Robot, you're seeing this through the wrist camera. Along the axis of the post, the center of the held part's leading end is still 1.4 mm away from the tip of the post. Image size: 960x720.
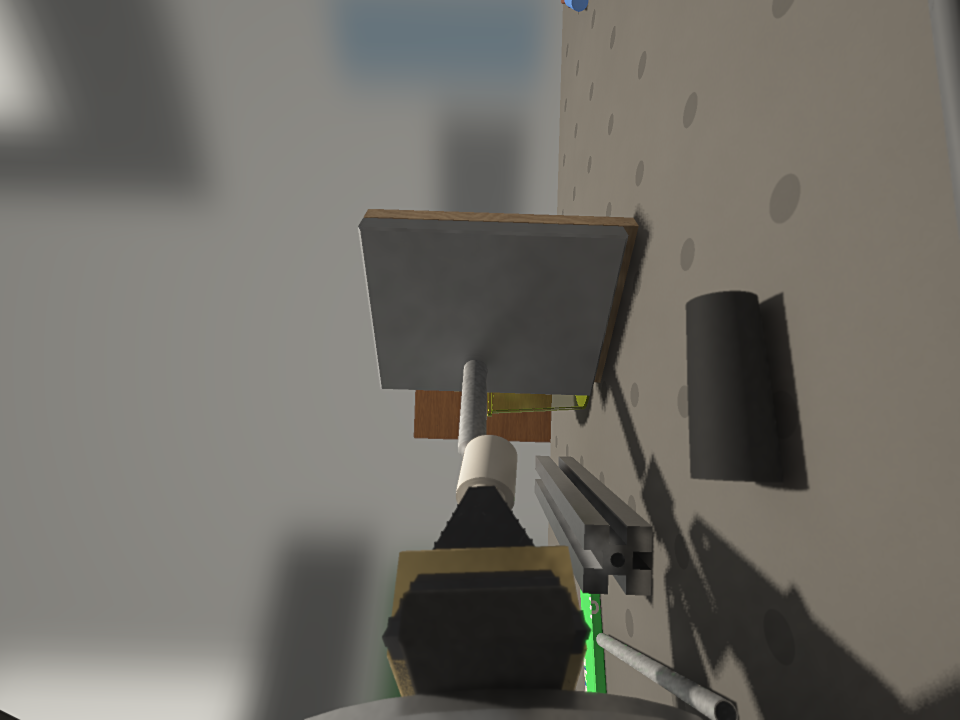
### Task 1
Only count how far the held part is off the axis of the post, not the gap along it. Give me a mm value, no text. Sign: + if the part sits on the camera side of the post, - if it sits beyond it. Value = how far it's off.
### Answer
1.7

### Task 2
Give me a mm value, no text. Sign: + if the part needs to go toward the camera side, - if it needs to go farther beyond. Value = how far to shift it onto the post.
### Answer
-1.7

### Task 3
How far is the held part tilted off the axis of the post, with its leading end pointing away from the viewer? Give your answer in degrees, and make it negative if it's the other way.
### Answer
7.2

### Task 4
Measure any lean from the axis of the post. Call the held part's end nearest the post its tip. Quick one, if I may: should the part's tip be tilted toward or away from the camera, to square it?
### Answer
Toward

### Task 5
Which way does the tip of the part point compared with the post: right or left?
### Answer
Right

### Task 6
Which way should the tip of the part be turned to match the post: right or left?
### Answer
Left

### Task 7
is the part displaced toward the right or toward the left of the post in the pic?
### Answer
toward the right

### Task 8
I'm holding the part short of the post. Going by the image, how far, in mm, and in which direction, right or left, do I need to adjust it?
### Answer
6.1 mm, left

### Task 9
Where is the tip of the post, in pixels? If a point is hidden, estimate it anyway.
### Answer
(471, 454)

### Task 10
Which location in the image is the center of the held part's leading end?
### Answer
(491, 455)

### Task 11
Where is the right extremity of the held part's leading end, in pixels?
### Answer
(517, 457)

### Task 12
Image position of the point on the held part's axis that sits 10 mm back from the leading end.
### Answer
(487, 477)

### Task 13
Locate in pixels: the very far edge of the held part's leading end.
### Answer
(490, 474)

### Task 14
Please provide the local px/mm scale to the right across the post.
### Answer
3.1

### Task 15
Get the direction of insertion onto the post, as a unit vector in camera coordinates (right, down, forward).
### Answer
[0.02, -0.61, 0.79]

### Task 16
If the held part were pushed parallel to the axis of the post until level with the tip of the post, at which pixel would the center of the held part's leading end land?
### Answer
(491, 451)

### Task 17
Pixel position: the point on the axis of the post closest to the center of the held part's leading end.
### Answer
(471, 458)

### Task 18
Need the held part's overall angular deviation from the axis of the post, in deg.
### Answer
9.1
